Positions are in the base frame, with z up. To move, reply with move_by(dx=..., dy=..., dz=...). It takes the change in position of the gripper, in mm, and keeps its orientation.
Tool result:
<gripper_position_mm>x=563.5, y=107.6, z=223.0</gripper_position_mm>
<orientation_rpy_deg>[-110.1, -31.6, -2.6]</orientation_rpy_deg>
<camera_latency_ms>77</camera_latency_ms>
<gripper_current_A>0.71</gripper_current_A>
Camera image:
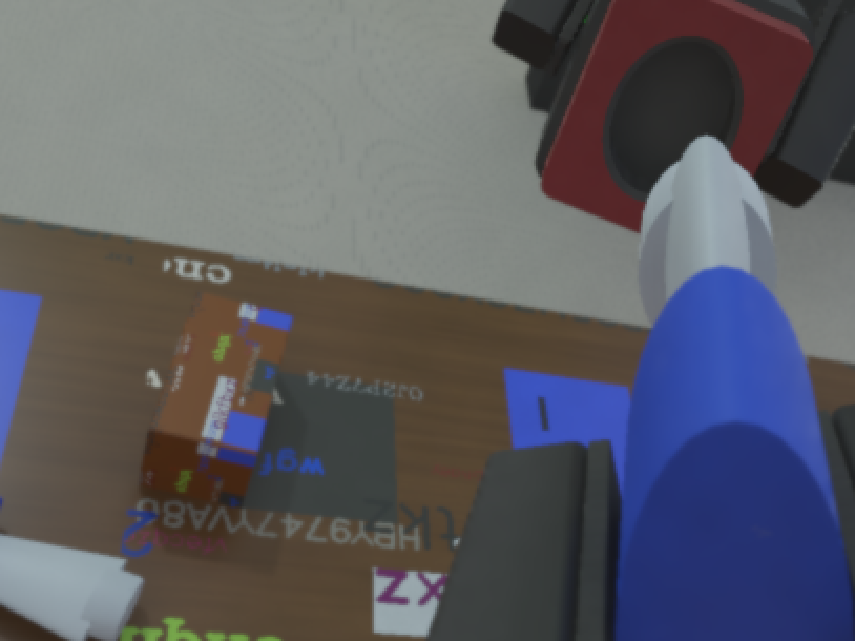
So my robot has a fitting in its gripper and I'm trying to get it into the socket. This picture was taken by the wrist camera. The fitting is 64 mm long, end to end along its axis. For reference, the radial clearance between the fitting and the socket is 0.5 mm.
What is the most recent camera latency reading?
77 ms

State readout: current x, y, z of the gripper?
x=563.5, y=107.6, z=223.0

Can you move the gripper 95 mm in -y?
move_by(dx=0.0, dy=-95.0, dz=0.0)
